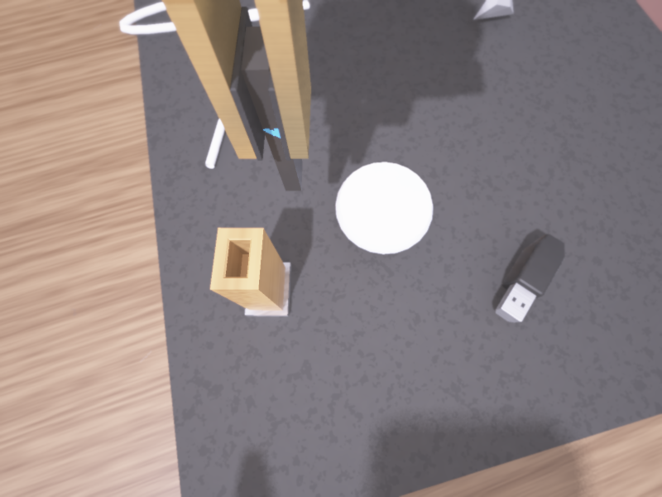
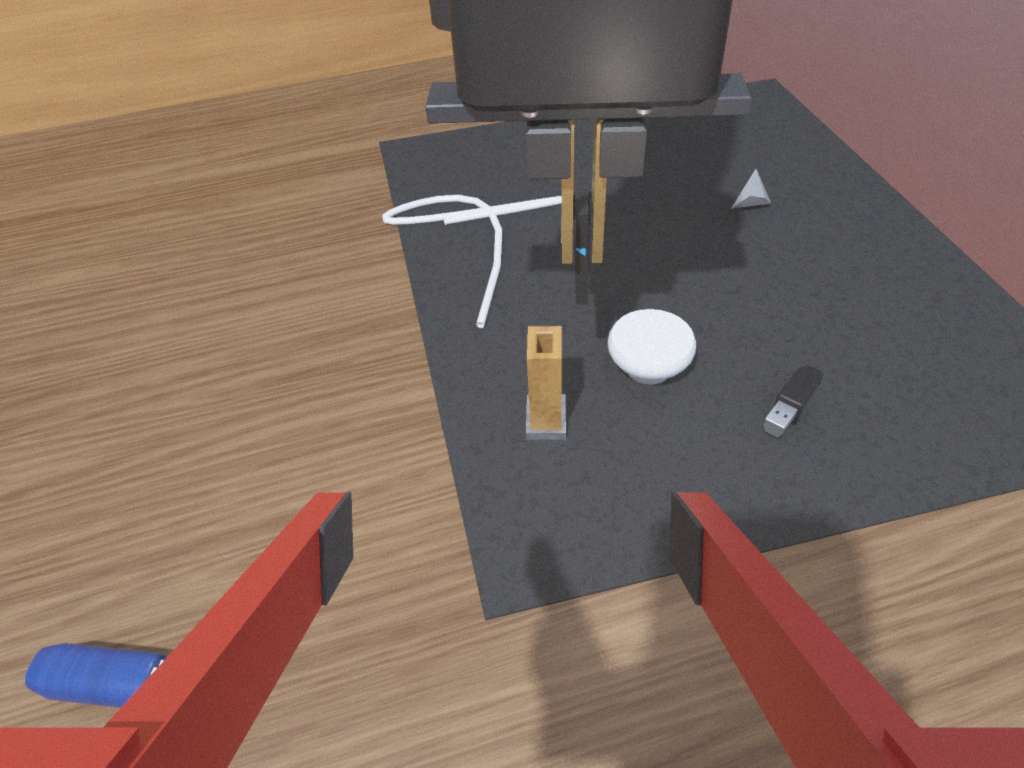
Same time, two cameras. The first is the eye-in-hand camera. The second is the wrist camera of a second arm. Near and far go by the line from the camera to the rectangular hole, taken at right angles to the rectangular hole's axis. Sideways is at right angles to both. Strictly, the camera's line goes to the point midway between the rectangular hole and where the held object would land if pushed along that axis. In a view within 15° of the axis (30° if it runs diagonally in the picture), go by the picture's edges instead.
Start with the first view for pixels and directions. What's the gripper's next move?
Shift the grasped insert 2.42 cm left and 1.48 cm toward the camera. Then slide it straight in.
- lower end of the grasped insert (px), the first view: (294, 176)
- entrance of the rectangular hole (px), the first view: (237, 257)
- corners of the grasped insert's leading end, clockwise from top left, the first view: (287, 162), (302, 162), (301, 190), (285, 190)
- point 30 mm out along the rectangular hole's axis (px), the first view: (190, 210)
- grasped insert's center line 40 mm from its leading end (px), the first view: (260, 59)
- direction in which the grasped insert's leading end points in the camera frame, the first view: [0.04, 0.29, 0.96]
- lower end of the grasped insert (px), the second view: (581, 296)
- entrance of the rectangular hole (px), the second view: (544, 342)
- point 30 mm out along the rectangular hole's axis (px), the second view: (543, 279)
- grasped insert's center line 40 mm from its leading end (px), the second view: (581, 212)
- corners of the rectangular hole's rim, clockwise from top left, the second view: (536, 332), (552, 332), (552, 351), (536, 352)
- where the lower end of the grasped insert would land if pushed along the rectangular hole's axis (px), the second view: (581, 299)
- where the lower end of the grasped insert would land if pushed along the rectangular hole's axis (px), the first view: (294, 179)
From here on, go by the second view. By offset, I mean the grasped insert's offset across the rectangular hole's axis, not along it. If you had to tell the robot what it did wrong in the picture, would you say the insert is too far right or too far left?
I'd say it's too far right.
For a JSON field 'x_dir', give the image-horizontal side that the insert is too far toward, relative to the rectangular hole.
right
